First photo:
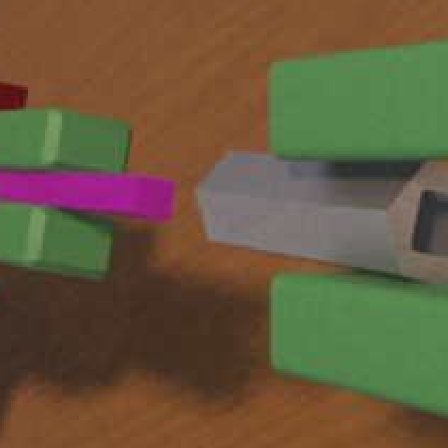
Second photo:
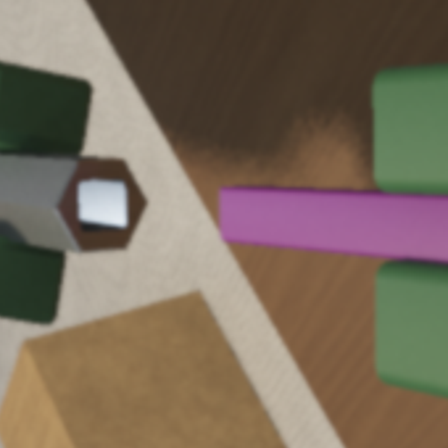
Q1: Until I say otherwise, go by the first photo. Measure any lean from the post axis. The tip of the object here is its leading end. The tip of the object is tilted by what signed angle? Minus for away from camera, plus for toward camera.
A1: -2°

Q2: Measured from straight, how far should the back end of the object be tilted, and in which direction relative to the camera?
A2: 2°, away from the camera

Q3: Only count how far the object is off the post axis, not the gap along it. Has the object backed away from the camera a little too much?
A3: No

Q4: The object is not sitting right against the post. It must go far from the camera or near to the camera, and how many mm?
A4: Far from the camera, by 4 mm.

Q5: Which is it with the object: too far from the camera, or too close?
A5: Too close to the camera, 4 mm.

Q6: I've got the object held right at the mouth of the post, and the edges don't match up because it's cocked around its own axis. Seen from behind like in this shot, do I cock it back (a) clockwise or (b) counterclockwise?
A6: b

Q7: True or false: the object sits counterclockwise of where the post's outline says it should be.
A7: False.

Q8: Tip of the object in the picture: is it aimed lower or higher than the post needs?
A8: higher

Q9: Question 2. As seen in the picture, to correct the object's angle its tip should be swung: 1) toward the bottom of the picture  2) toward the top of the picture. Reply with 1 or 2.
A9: 1

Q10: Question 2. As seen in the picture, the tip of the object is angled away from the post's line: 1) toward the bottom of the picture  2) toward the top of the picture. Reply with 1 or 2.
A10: 2
